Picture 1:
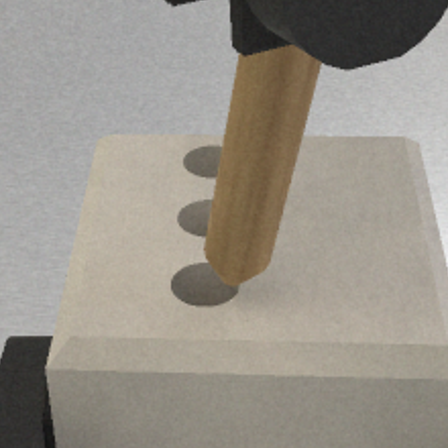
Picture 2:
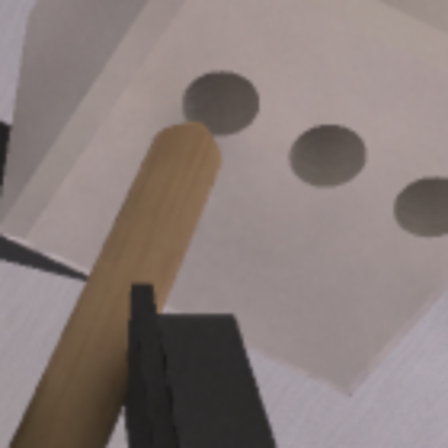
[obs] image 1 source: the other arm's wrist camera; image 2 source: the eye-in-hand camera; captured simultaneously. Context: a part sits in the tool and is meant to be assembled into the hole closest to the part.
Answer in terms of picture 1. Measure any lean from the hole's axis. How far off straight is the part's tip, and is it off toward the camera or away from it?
12°, away from the camera
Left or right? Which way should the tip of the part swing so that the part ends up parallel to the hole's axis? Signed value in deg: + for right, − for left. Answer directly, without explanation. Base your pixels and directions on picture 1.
+7
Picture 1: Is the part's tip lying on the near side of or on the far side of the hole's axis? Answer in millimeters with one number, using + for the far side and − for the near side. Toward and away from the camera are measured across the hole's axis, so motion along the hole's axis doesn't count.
-0.8
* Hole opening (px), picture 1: (205, 284)
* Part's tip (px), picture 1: (232, 277)
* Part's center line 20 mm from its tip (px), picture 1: (274, 81)
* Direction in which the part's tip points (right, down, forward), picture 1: [-0.09, 0.65, 0.76]
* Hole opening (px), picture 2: (220, 104)
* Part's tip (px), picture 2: (196, 131)
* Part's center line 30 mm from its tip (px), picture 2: (75, 408)
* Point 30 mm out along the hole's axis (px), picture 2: (231, 383)
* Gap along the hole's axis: 1.4 mm
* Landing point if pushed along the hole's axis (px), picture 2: (196, 121)
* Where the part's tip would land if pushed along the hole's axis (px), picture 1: (232, 290)
